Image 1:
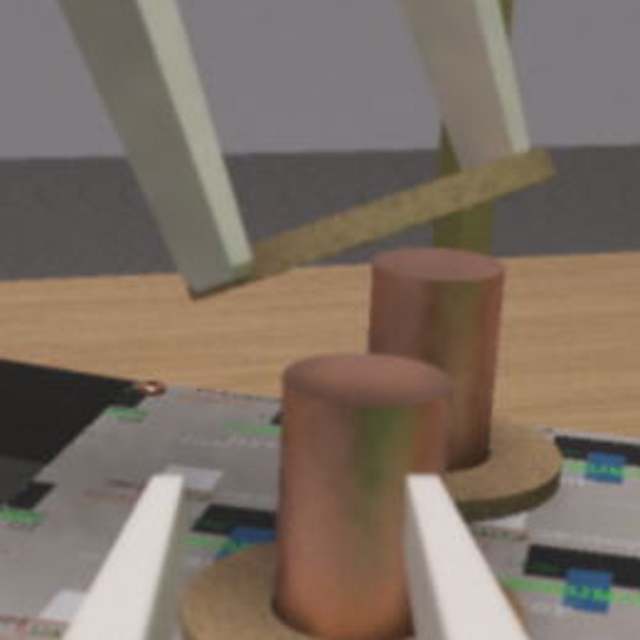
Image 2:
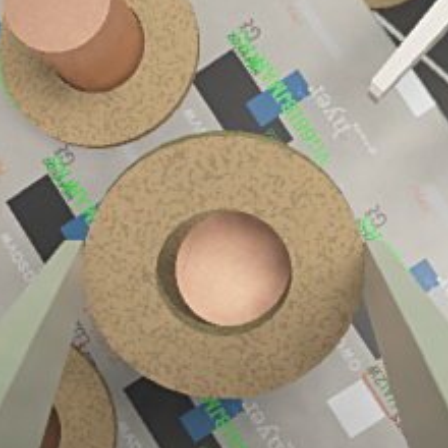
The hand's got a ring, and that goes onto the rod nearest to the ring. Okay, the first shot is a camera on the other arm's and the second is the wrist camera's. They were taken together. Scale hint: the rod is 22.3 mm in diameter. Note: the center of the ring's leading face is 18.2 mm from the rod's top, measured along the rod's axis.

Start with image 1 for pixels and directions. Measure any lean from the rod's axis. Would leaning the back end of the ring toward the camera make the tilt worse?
No
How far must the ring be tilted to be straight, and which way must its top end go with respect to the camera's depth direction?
13 degrees, top end toward the camera
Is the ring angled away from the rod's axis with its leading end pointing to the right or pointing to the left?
Right
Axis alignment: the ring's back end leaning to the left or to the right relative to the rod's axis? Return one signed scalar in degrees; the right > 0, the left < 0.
-22
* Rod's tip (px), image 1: [367, 378]
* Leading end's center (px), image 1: [372, 240]
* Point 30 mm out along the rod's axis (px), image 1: [381, 146]
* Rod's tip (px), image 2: [232, 269]
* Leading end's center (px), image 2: [223, 265]
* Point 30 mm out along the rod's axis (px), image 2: [213, 259]
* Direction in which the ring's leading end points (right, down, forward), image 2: [0.00, -0.36, 0.93]
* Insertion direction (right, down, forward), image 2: [0.11, 0.06, 0.99]
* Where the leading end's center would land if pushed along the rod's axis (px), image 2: [234, 270]
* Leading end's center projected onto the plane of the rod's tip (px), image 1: [364, 378]
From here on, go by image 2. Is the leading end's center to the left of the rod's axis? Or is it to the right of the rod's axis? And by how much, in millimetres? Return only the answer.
0 mm
